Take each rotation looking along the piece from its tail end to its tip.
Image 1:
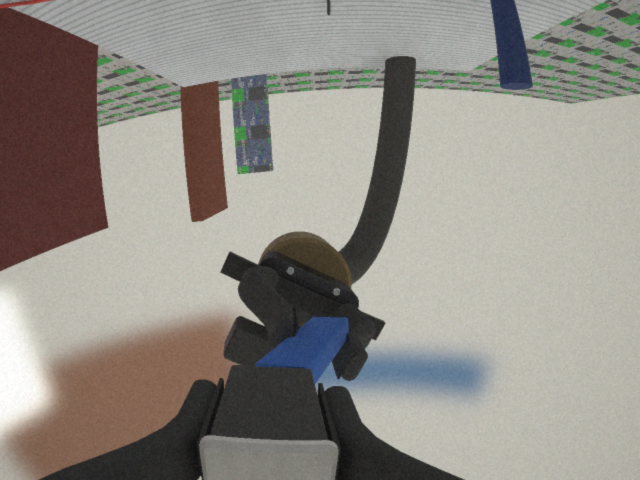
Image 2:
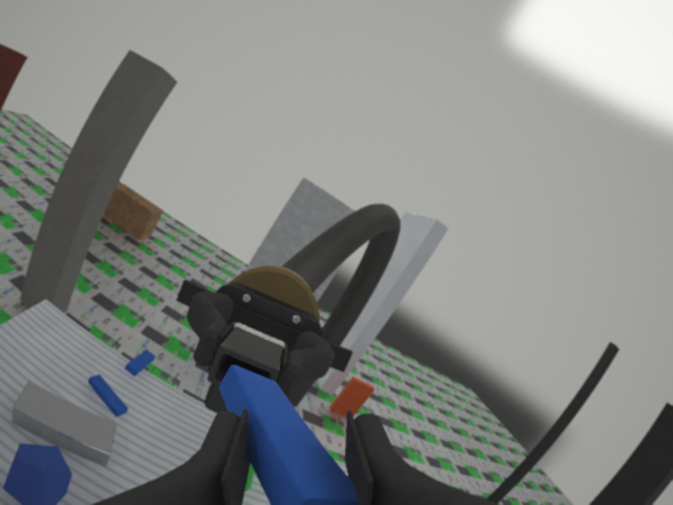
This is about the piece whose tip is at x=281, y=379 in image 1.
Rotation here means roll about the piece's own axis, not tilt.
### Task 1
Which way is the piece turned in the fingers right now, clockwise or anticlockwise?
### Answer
Clockwise
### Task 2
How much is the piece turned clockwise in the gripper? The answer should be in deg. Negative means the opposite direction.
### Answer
33
